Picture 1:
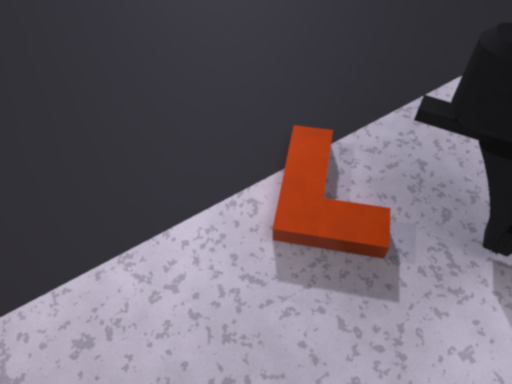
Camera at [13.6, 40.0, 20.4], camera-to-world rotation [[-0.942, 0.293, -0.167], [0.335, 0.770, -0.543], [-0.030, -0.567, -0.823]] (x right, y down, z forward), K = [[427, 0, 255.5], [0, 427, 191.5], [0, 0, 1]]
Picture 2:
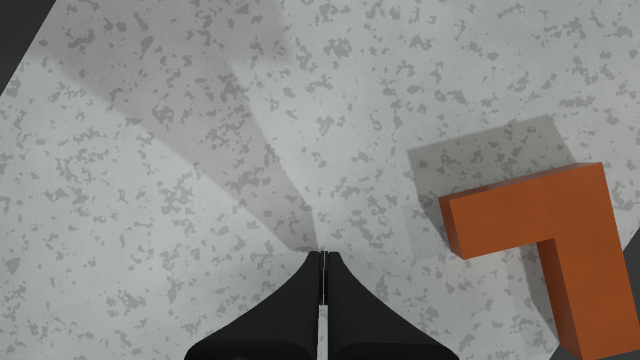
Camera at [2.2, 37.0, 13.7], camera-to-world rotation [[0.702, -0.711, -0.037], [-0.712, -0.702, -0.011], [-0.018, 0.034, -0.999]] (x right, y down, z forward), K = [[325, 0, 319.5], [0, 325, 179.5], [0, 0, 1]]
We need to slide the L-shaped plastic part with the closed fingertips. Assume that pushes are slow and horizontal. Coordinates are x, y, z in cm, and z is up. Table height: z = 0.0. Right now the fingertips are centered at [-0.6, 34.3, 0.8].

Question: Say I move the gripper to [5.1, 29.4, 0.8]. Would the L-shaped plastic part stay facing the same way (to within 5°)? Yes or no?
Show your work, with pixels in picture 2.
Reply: The push goes from [324, 266] to [513, 252].
In picture 2, it goes mostly right.
The center of mass is at [551, 245]. Projected to the push's height, it's at [555, 246].
The push's line passes through the center of mass.
Pushing right, through the center of mass, slides it with almost no turn.
Answer: Yes
